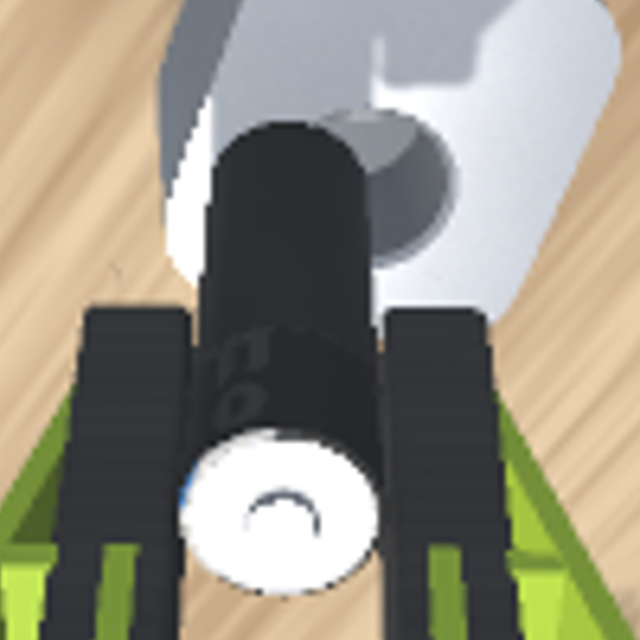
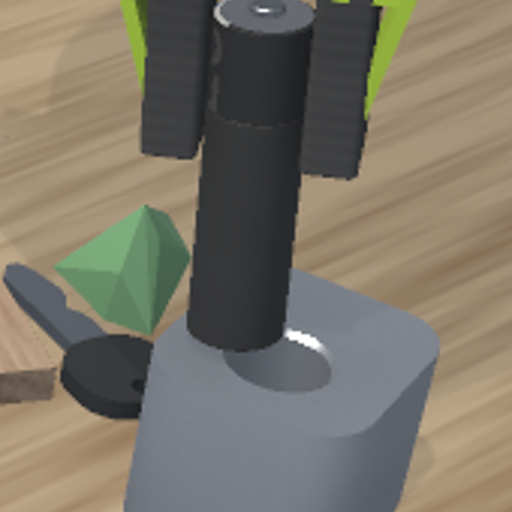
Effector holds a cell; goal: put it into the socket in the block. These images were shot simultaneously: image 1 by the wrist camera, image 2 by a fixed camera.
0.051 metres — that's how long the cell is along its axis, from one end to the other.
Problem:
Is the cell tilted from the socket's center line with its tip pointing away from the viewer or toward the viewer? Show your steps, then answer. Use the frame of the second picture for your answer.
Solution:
If it were straight, the cell would be seen about 58° from end-on
It's seen about 60° from end-on
Its tail end leans 60 - 58 = 2° away from the viewer, so its tip points toward the viewer
=> toward
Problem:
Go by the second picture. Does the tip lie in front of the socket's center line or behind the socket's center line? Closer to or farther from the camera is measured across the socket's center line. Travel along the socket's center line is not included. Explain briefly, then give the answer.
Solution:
The second picture: tip at (234, 328), socket at (280, 359)
The first picture: tip at (287, 191), socket at (366, 190)
Let g be the gap along the axis, d the offset away from the second picture's camera, and s the offset to the right in the second picture
s ≈ -7.4 mm
In the second picture it looks 3.0 mm out along the axis: 0.85 g + 0.53 d + 0.01 s = 3.0
In the first picture it looks -1.6 mm out along the axis: 0.49 g - 0.85 d + 0.19 s = -1.6
Solving: g = 2.6 mm, d = 1.7 mm
=> behind
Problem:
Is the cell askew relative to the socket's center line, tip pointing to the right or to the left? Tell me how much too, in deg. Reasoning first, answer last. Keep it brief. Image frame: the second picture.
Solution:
Tip at (234, 328)
50 mm back along its center line: (267, 12)
If it were straight, that would be at (299, 22)
The difference has a component of 33.9 px to the left
At about 7.39 px/mm, that's 33.9 / 7.39 = 4.6 mm
Its tail end leans asin(4.6 / 50) = 5° that way, so its tip points to the right
=> right, 5°
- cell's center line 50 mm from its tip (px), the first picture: (282, 518)
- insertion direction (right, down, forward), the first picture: [-0.10, -0.58, 0.81]
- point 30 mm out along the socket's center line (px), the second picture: (319, 182)
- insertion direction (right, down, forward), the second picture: [-0.09, 0.80, 0.59]
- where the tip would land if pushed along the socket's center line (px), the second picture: (231, 343)
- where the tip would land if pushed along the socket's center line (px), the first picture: (285, 178)
